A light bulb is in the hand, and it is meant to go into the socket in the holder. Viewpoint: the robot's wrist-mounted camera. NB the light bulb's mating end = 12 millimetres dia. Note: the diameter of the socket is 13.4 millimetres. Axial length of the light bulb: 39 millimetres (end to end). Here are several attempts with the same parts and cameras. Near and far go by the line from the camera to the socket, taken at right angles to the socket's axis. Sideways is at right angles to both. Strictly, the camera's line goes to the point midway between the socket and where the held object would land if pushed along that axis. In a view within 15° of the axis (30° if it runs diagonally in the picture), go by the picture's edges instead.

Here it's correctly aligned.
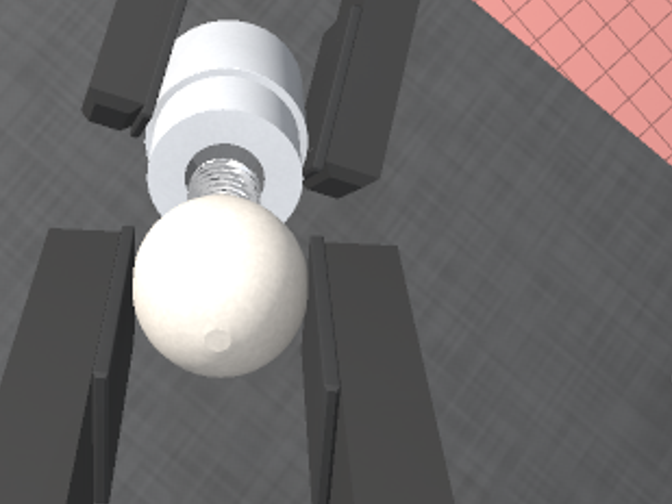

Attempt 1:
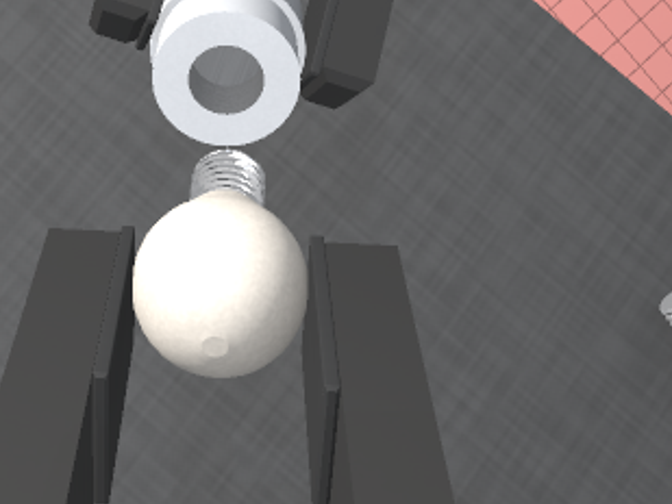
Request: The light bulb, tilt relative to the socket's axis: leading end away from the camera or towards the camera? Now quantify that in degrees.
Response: towards, 4 deg
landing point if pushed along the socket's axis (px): (230, 128)
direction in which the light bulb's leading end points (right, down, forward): [0.08, -0.43, 0.90]
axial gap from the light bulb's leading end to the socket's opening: 17.4 mm

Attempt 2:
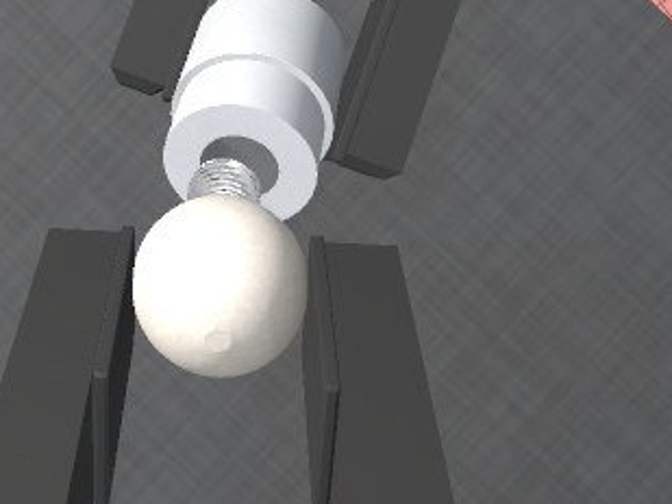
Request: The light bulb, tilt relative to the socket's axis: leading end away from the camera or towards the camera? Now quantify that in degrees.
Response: away, 12 deg
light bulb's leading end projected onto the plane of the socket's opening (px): (228, 171)
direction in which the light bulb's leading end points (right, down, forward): [0.05, -0.36, 0.93]
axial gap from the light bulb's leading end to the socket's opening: 4.1 mm

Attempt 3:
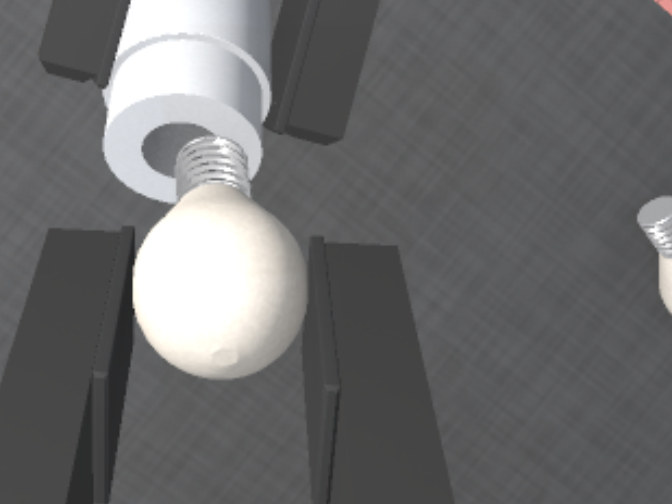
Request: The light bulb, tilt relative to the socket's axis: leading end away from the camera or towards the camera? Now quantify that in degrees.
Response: away, 6 deg
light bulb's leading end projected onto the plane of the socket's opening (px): (211, 153)
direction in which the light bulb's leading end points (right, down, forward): [-0.03, -0.55, 0.84]
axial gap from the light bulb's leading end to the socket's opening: 1.8 mm

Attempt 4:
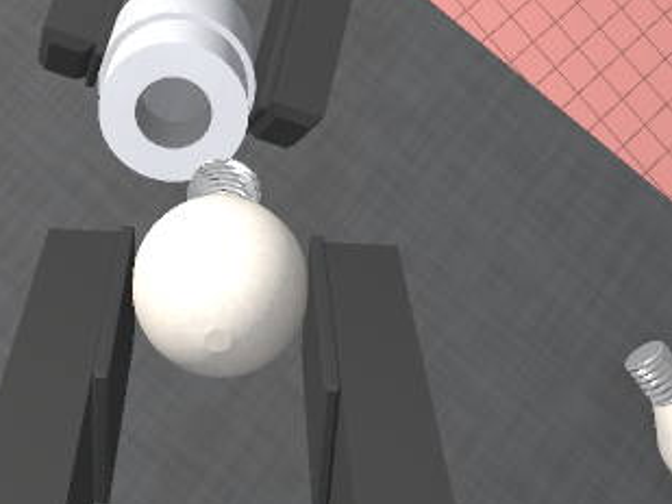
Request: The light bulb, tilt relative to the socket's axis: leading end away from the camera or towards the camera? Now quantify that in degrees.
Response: towards, 4 deg
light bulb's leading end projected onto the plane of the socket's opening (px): (224, 157)
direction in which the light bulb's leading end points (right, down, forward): [0.05, -0.36, 0.93]
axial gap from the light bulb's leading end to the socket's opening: 11.9 mm

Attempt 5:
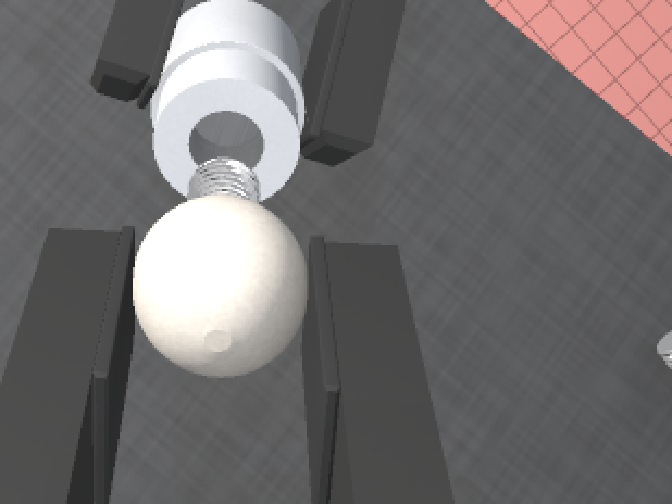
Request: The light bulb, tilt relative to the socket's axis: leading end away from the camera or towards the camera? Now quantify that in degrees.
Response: 0 deg
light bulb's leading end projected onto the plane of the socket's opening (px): (226, 144)
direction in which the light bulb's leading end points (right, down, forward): [0.05, -0.37, 0.93]
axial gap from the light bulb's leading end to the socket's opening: 14.7 mm

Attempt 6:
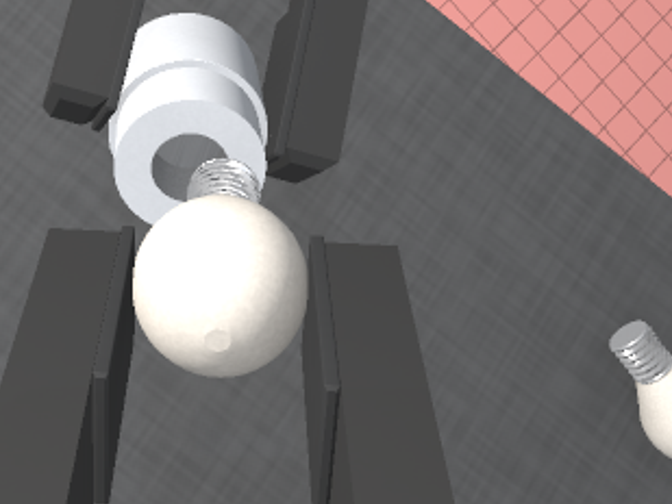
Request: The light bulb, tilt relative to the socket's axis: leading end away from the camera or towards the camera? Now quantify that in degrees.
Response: away, 1 deg
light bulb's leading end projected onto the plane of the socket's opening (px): (221, 166)
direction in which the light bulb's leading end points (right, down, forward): [0.05, -0.36, 0.93]
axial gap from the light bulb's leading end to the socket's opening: 7.1 mm

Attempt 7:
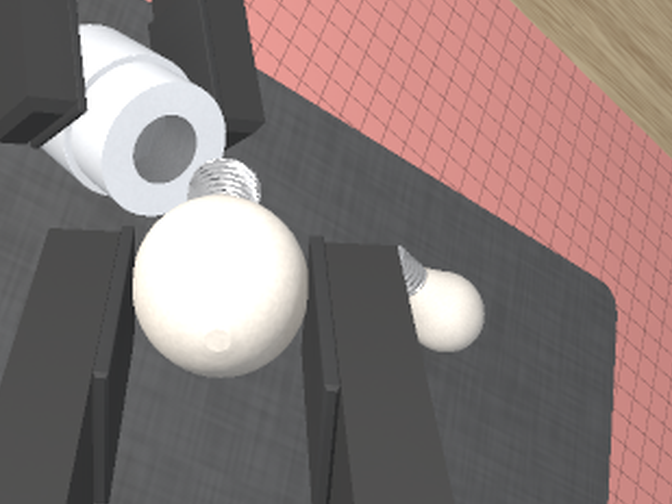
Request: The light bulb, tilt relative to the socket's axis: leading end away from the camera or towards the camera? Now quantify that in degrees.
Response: away, 23 deg
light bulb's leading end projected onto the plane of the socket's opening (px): (157, 140)
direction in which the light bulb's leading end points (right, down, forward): [0.05, -0.36, 0.93]
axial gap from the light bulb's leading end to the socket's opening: 22.8 mm
